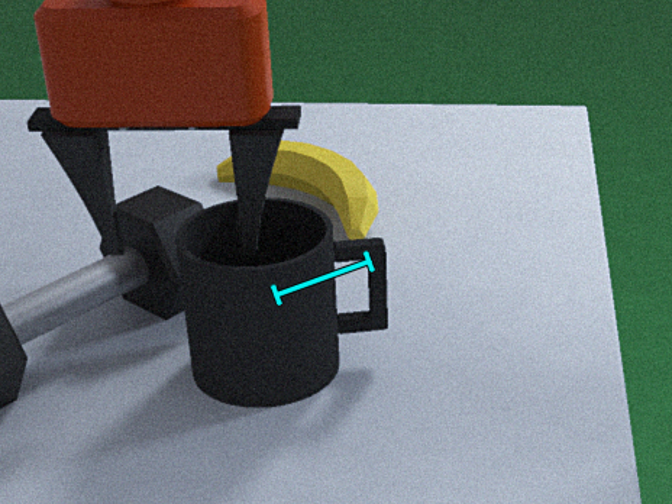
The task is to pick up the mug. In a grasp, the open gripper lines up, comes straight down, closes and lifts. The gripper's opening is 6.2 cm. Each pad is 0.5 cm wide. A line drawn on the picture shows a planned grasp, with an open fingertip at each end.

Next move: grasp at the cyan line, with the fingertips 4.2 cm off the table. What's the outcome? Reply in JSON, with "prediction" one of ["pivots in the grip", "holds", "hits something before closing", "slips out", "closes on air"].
{"prediction": "holds"}
